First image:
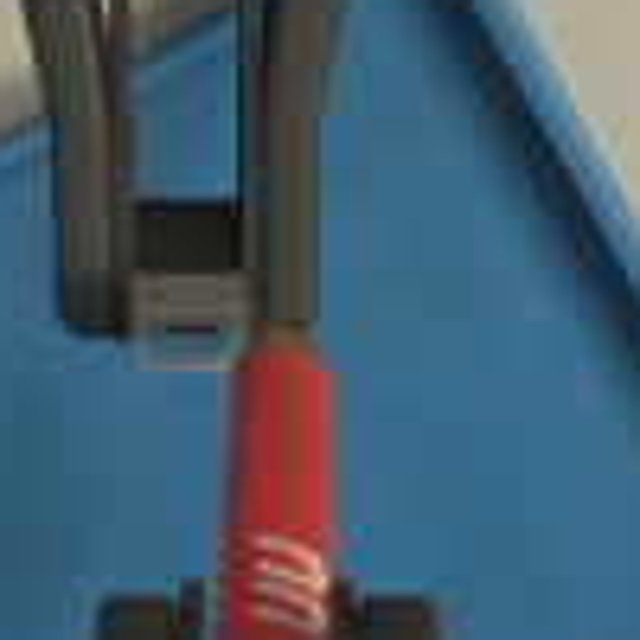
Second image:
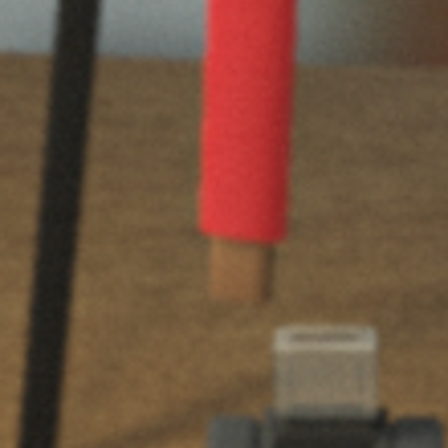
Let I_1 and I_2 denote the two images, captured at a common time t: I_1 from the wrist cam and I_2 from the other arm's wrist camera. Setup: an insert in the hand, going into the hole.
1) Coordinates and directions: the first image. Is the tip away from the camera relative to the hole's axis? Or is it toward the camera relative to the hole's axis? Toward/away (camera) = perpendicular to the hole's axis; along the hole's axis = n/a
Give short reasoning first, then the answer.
The first image: tip at [284, 341], hole at [188, 343]
The second image: tip at [241, 297], hole at [325, 336]
Let g be the gap along the axis, d the offset away from the first image's camera, and s the offset to the right in the first image
s ≈ 7.3 mm
In the first image it looks -0.1 mm out along the axis: 0.43 g + 0.9 d - 0.04 s = -0.1
In the second image it looks 3.3 mm out along the axis: 0.96 g + 0.29 d - 0.01 s = 3.3
Solving: g = 4.0 mm, d = -1.7 mm
=> Toward

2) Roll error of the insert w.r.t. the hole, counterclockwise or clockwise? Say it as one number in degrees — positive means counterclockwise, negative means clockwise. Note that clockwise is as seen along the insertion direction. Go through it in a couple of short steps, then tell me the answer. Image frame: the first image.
Across its tip, its midline runs from [250, 329] to [318, 352]
Matched to the hole, that would run from [248, 341] to [320, 341]
So it's rolled about 20° clockwise
=> -20

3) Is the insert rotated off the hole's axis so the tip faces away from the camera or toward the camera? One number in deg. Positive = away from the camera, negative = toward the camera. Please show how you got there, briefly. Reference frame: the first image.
If it were straight, the insert would be seen about 25° from end-on
It's seen about 24° from end-on
Its rear end leans 25 - 24 = 1° toward the camera, so its tip points away from the camera
=> 1

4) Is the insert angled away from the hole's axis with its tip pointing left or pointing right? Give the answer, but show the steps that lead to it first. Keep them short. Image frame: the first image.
Tip at [284, 341]
30 mm back along its center line: [276, 528]
If it were straight, that would be at [301, 536]
The difference has a component of 24.7 px left
At about 15.19 px/mm, that's 24.7 / 15.19 = 1.6 mm
Its rear end leans asin(1.6 / 30) = 3° that way, so its tip points right
=> Right
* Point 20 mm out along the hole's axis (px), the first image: [190, 464]
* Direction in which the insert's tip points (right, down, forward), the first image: [0.00, -0.49, 0.87]
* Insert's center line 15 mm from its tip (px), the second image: [248, 124]
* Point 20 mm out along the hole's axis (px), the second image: [325, 108]
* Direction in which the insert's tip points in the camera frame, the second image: [-0.05, 0.94, 0.33]
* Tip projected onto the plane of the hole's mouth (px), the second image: [241, 343]
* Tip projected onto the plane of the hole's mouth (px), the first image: [282, 318]

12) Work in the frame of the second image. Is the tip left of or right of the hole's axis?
Left

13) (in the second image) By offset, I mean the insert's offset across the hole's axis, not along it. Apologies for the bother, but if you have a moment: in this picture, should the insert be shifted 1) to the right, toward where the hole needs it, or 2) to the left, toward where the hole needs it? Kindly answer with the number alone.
1

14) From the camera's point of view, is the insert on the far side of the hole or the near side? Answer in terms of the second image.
The near side
